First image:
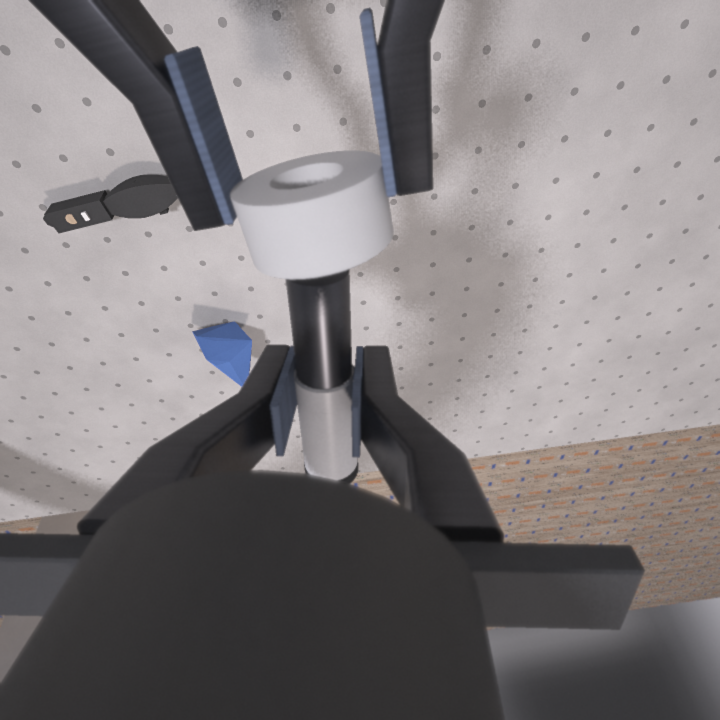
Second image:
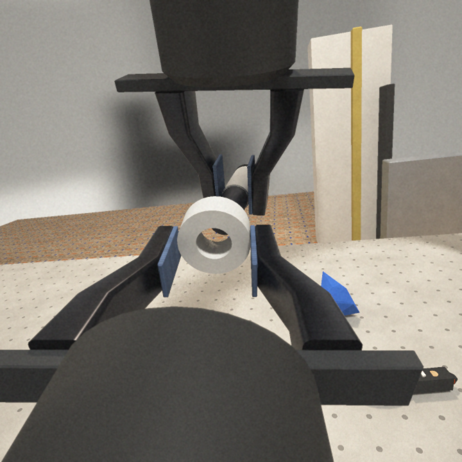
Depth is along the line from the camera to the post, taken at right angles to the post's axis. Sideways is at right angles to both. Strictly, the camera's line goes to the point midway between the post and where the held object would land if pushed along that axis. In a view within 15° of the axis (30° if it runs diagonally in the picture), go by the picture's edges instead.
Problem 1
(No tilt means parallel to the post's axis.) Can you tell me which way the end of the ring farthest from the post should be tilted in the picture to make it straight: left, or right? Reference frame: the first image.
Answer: Right
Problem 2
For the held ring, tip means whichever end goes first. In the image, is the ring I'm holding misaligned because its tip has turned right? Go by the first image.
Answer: Yes
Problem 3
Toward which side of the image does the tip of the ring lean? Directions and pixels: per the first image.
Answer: Right
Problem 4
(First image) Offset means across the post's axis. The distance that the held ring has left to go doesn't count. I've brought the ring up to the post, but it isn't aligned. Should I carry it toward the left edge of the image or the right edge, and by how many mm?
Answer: The left edge, 2 mm
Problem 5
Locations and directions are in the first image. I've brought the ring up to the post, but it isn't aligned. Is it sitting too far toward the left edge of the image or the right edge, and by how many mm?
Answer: The right edge, 2 mm
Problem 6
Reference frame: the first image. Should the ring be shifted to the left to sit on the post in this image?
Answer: Yes
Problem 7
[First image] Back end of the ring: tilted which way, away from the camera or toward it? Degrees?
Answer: Away from the camera, 1.5°
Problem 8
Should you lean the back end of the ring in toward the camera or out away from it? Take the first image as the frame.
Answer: toward
